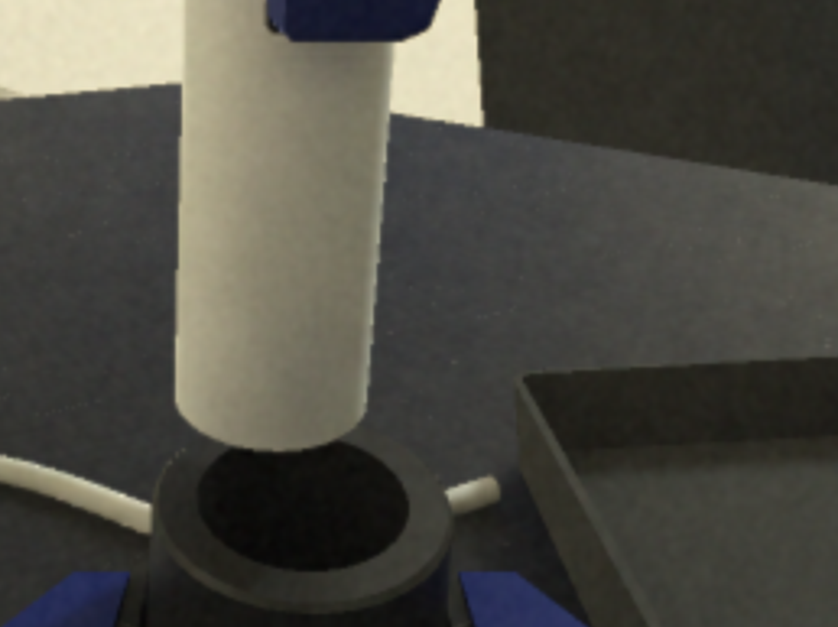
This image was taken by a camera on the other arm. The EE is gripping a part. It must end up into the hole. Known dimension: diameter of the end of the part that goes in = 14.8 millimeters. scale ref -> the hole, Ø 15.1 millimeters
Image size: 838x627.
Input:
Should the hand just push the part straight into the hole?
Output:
Not yet. Shift the part 3 mm right and 4 mm towards the camera. Then slide it straight in.
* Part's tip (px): (270, 393)
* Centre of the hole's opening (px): (302, 496)
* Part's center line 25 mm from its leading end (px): (288, 60)
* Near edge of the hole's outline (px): (300, 571)
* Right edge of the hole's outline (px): (408, 503)
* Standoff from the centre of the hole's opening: 5 mm
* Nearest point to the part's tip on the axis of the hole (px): (306, 423)
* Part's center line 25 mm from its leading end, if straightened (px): (288, 61)
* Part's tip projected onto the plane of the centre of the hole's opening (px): (267, 463)
